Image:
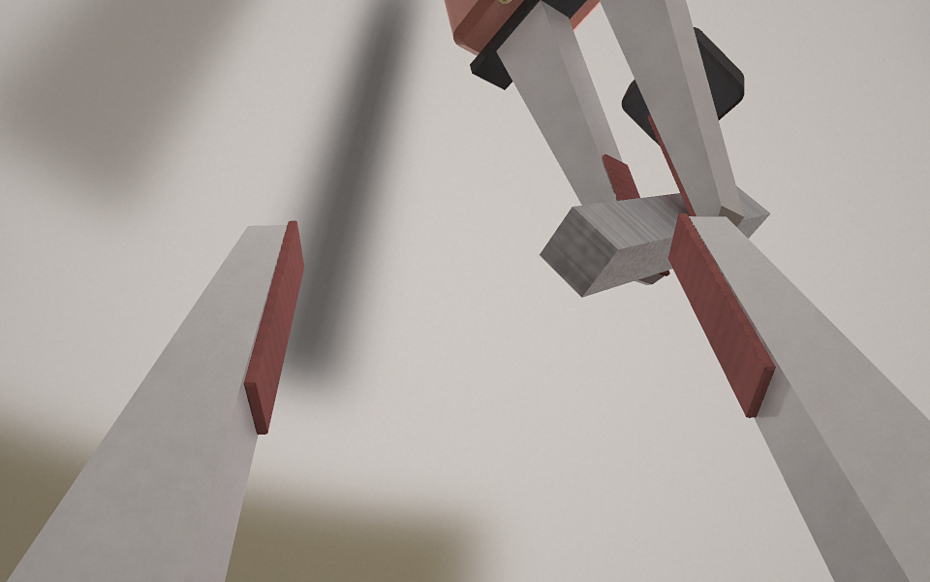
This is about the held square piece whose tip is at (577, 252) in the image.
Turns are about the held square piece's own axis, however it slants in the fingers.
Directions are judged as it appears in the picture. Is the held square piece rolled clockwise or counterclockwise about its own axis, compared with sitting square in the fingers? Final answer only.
Counterclockwise
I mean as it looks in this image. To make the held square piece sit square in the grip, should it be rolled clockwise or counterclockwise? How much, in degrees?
Clockwise, 15 degrees
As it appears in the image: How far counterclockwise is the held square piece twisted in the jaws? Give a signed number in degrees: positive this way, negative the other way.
15
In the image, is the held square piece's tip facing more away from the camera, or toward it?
Toward
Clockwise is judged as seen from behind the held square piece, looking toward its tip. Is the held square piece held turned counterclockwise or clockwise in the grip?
Clockwise
